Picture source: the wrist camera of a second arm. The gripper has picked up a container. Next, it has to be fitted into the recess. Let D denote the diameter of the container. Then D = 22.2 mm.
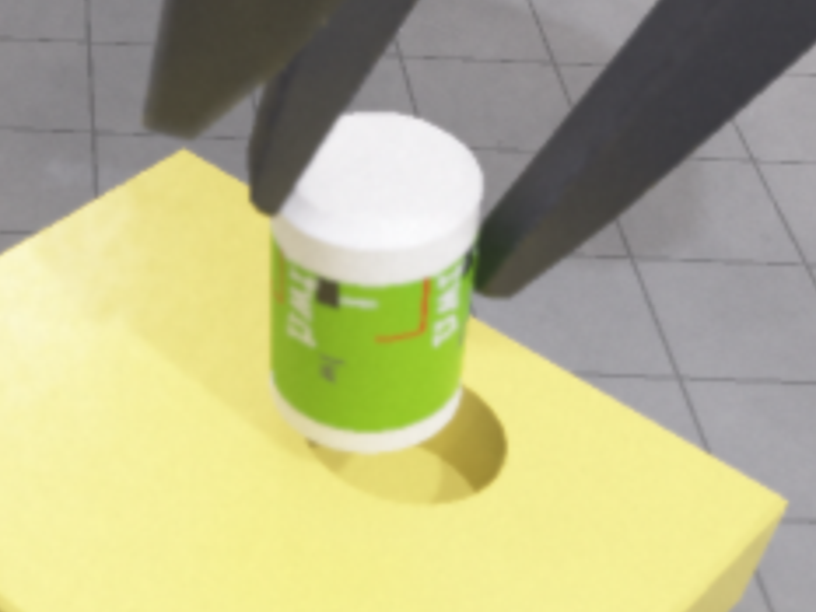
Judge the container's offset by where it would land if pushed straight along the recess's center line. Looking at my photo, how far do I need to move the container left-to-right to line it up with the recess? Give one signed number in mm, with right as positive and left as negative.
+6 mm
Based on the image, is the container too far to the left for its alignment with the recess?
Yes
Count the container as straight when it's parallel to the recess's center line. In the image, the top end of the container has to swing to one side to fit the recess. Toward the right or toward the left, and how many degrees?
Toward the right, 8°
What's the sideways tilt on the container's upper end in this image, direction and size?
Left, 8°
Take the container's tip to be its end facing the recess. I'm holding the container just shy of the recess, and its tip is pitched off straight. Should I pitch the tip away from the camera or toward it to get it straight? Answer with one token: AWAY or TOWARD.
TOWARD
